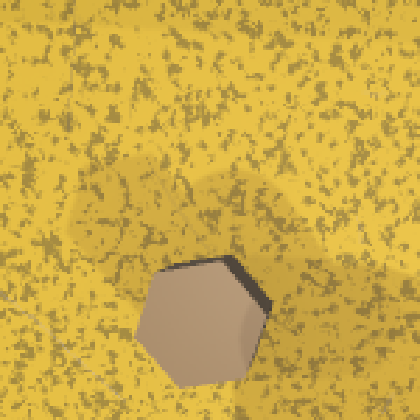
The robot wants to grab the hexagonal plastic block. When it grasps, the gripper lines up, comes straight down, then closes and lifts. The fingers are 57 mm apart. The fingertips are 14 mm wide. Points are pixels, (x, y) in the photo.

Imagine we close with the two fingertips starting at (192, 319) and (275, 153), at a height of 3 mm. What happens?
A finger hits the hexagonal plastic block on the way in.
